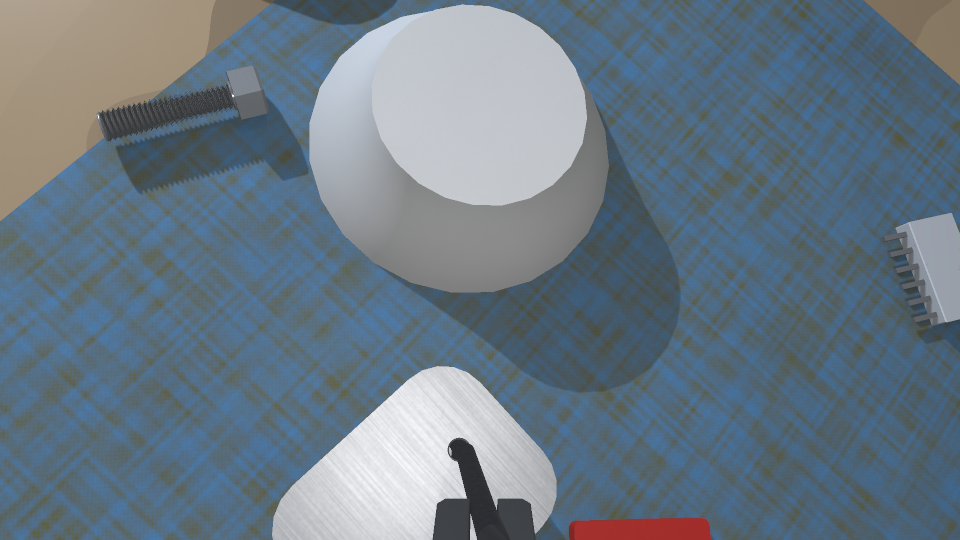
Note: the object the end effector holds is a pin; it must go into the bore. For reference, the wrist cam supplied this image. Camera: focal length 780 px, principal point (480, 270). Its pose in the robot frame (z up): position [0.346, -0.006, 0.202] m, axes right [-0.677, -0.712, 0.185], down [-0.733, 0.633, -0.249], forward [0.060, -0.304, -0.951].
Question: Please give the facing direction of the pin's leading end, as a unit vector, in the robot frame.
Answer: [0.11, -0.23, -0.97]
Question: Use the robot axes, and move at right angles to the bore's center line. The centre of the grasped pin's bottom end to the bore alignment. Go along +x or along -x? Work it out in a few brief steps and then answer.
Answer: Move right ≈ -0.9 mm, along [-0.69, -0.72, 0.00]
Move toward the bottom of the picture ≈ -0.6 mm, along [-0.72, 0.69, 0.00]
x: -0.9 × -0.69 + -0.6 × -0.72 = 1.1 mm
So: +x
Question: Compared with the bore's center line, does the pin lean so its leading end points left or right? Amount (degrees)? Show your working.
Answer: Leading end at (465, 452)
50 mm back along its center line: (489, 529)
If it were straight, that would be at (522, 443)
The difference has a component of 31.5 px left
At about 6.74 px/mm, that's 31.5 / 6.74 = 4.7 mm
Its rear end leans asin(4.7 / 50) = 5° that way, so its leading end points right
So: 5° right
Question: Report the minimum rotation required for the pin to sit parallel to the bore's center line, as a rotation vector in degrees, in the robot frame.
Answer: [14, 6, 0]
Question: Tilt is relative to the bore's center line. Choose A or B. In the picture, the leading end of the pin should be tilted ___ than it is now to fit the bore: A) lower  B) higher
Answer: A
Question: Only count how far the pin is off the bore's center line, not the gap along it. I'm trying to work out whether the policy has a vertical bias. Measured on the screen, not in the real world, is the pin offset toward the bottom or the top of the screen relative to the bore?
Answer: Bottom
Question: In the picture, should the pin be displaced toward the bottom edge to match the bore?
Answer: No
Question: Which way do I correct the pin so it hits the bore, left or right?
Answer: left
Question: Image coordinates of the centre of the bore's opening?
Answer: (459, 449)
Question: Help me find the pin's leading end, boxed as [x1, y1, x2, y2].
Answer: [455, 442, 474, 462]
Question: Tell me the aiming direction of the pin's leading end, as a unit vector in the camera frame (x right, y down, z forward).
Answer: [-0.09, 0.01, 1.00]
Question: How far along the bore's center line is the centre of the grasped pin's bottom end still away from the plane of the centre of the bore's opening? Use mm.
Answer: Hard to tell when looking along the axis: roughly 0 to 12 mm. A look from the side would settle it.
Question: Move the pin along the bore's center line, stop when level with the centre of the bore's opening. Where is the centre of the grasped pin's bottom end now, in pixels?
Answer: (463, 452)
